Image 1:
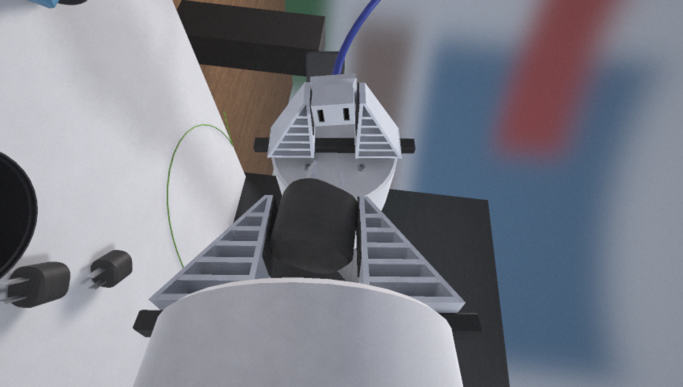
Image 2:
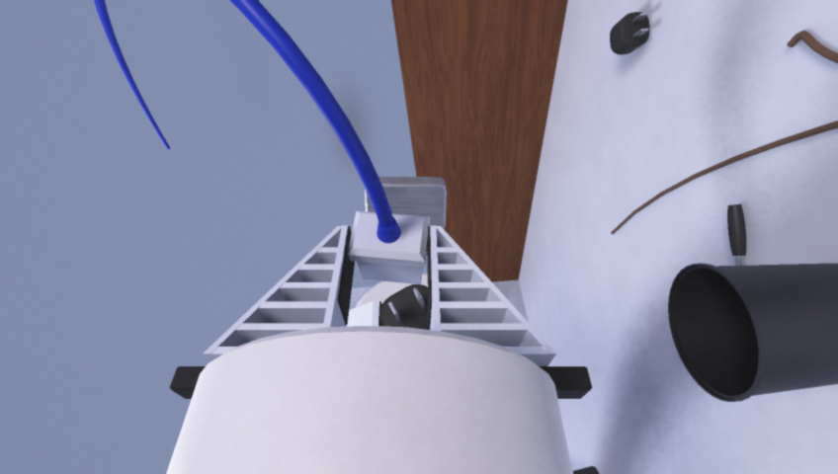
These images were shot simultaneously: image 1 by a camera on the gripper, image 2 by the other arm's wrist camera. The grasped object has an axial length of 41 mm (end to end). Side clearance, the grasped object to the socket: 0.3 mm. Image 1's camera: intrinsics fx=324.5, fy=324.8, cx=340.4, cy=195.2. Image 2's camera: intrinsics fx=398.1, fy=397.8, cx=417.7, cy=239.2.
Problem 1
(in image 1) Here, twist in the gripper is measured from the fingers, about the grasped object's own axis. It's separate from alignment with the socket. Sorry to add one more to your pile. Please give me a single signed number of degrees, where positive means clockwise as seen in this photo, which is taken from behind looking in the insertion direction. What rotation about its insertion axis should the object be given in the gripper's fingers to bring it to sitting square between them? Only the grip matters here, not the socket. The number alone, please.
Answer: -30
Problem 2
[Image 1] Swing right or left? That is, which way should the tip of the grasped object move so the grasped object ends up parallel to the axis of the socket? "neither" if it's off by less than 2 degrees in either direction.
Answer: left
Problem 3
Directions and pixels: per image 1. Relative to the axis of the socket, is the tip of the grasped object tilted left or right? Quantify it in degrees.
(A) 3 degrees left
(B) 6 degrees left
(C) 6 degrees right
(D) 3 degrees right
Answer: C
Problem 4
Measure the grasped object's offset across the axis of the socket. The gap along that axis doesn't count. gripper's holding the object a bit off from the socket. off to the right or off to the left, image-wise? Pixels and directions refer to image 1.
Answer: to the left
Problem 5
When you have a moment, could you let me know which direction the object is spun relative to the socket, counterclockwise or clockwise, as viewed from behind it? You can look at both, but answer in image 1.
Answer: Clockwise
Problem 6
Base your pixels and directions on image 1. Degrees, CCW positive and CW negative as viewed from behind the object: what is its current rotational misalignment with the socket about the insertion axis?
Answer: -36°
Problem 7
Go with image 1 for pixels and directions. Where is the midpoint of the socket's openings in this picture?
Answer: [333, 115]
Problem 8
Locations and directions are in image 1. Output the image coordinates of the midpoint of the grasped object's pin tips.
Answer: [326, 170]
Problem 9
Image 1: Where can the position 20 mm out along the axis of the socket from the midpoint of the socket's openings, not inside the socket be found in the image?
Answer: [332, 143]
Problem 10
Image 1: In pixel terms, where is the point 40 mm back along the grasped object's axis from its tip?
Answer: [310, 254]
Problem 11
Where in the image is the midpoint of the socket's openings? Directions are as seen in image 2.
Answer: [394, 265]
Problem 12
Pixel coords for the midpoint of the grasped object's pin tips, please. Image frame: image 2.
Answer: [405, 300]
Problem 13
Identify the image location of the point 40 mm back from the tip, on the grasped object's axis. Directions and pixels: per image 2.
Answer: [416, 326]
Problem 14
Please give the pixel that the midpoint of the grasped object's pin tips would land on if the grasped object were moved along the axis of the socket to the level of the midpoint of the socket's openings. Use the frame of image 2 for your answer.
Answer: [400, 266]
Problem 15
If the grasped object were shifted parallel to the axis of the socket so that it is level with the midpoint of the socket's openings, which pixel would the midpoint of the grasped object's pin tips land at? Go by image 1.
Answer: [328, 115]
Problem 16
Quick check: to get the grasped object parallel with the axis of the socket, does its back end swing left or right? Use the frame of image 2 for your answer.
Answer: left
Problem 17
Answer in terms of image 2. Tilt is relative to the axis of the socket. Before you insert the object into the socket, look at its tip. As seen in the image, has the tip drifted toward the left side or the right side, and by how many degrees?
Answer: The left side, 6 degrees
